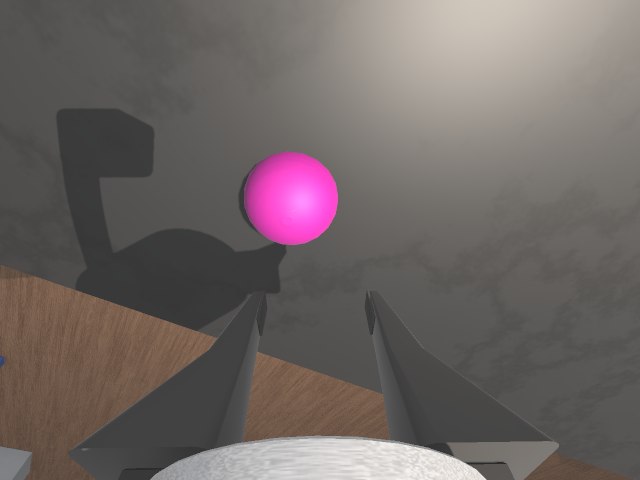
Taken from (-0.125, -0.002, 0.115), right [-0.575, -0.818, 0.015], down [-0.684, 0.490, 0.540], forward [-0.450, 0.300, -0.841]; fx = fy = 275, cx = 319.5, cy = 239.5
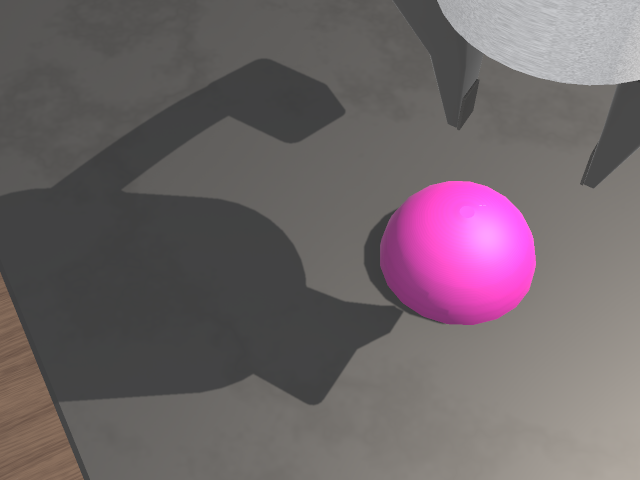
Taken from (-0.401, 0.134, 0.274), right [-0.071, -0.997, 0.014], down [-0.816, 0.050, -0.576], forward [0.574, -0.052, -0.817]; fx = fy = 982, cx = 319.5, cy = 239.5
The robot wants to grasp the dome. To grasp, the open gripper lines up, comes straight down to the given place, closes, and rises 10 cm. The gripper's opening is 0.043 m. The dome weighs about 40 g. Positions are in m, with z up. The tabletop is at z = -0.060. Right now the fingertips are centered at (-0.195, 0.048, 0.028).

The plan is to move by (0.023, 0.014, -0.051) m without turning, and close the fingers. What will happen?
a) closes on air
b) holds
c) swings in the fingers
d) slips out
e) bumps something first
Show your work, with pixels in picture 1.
Open fingertips: (234, 220) and (310, 219)
Their height above the table: 0.036 m
Way in: clear.
Between the pads: nothing. They close 0.005 m short of it.
Answer: a
